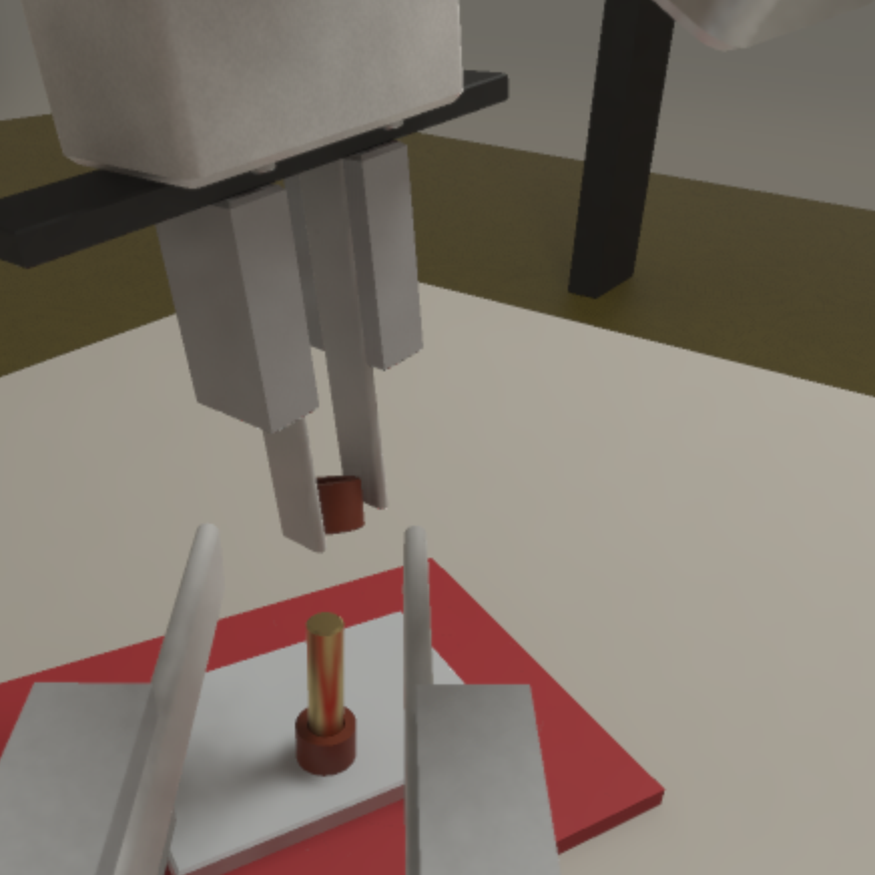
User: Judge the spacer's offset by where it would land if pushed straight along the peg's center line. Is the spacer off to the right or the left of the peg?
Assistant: It's off to the right.
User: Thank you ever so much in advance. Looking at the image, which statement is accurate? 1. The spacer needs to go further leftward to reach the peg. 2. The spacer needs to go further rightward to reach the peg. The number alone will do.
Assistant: 1
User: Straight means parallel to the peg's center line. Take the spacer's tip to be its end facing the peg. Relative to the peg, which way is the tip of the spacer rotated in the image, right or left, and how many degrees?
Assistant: Right, 5.2 degrees
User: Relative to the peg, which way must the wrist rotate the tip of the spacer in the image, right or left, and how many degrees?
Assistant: Left, 5.2 degrees
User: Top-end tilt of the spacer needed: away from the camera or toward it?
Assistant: The top end needs tilting 22.5° toward the camera.
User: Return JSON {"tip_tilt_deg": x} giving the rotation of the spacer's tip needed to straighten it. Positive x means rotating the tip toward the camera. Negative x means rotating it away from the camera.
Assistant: {"tip_tilt_deg": -22.5}
